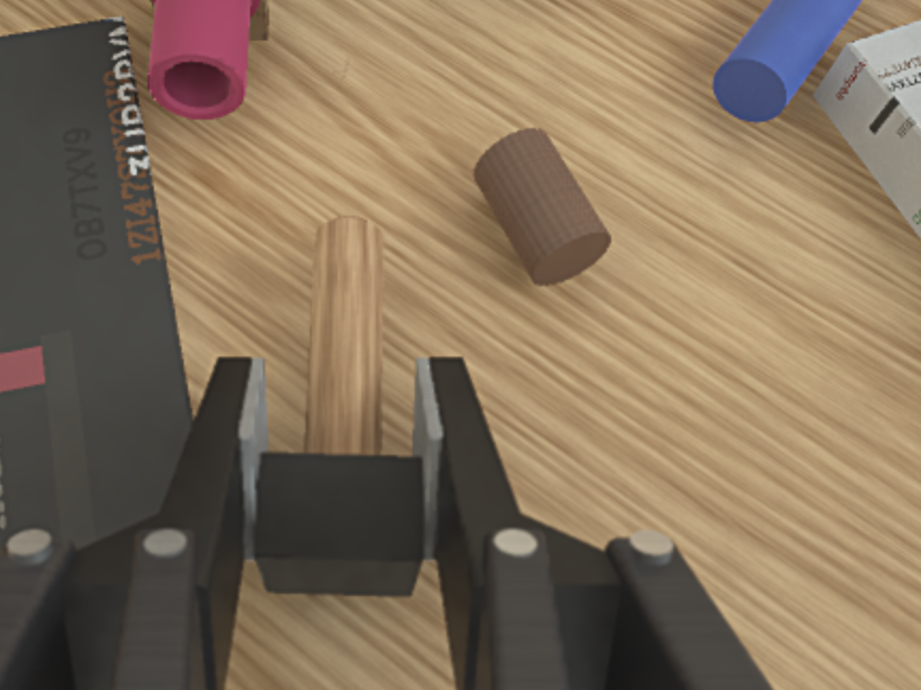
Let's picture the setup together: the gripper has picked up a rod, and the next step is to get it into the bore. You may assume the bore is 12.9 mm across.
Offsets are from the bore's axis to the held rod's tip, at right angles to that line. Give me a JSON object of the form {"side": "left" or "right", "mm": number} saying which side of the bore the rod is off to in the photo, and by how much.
{"side": "right", "mm": 29}
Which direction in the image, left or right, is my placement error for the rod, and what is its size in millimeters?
Right, 29 mm
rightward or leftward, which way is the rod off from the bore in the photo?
rightward
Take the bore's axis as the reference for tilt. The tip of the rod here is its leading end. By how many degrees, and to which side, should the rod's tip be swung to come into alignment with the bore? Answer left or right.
2 degrees, left
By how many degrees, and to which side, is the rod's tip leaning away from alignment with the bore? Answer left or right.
2 degrees, right
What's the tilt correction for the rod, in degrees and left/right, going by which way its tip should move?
2° left
